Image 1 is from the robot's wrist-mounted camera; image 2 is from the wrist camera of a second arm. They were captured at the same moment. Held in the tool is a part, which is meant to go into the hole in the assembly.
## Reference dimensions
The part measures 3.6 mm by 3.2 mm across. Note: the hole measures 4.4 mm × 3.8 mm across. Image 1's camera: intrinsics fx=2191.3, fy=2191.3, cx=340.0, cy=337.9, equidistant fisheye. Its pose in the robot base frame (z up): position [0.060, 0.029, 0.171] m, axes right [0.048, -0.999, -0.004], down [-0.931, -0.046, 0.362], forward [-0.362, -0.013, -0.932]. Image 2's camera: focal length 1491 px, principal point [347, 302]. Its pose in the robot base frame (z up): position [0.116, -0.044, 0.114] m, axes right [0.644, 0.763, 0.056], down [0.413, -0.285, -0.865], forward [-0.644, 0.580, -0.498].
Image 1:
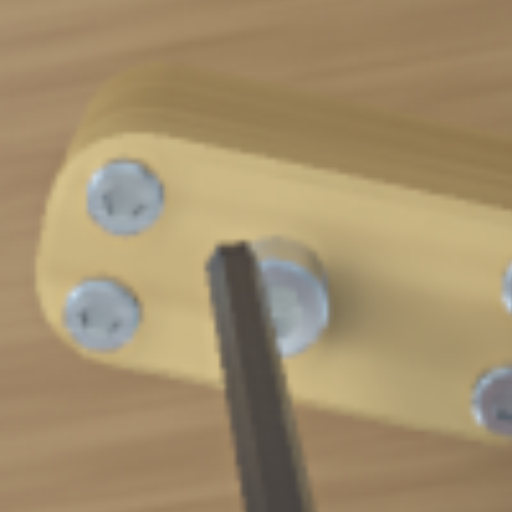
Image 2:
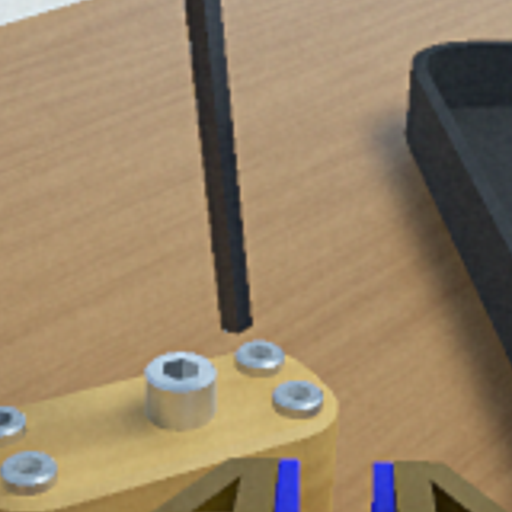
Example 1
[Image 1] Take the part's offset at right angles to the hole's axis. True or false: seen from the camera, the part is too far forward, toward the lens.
True

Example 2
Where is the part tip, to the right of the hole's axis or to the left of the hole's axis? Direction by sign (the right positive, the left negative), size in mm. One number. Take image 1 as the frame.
-3

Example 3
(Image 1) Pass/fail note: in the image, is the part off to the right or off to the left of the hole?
Off to the left

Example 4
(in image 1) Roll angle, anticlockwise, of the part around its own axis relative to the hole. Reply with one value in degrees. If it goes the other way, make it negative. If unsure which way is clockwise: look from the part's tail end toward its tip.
11

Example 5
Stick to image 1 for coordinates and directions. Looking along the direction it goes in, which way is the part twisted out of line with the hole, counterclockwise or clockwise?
It's twisted 11° counterclockwise out of line.

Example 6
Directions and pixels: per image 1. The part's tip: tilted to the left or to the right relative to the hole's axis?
Left
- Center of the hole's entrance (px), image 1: [274, 311]
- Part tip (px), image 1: [232, 263]
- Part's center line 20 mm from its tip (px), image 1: [256, 385]
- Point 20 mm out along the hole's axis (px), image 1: [263, 425]
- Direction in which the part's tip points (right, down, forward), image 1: [-0.11, -0.38, 0.92]
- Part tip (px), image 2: [236, 325]
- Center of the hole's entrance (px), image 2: [180, 369]
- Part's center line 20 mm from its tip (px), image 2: [218, 150]
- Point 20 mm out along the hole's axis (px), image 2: [180, 198]
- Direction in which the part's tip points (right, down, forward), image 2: [0.05, 0.83, 0.55]
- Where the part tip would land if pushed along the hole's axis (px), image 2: [235, 386]
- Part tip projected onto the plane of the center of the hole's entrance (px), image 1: [238, 228]

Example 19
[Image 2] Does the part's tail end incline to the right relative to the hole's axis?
No

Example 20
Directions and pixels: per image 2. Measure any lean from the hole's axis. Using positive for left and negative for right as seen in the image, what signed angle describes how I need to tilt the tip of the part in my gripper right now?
6°
